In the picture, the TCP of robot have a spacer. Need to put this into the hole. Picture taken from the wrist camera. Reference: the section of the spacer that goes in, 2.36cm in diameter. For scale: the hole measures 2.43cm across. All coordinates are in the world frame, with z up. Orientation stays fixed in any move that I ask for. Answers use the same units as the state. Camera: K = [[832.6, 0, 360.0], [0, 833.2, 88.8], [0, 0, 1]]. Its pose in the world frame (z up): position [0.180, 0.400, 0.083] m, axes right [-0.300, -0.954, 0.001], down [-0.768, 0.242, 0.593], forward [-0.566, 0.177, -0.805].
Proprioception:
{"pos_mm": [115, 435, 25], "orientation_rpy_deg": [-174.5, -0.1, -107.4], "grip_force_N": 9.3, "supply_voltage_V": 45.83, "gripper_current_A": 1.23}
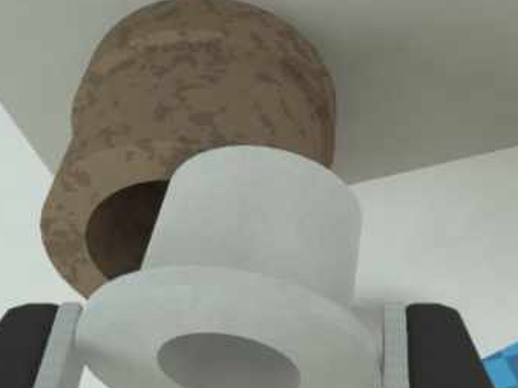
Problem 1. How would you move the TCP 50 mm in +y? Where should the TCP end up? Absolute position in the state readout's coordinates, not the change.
[115, 485, 25]
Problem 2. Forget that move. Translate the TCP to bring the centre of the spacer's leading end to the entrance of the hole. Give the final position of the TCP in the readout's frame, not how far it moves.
[109, 450, 21]
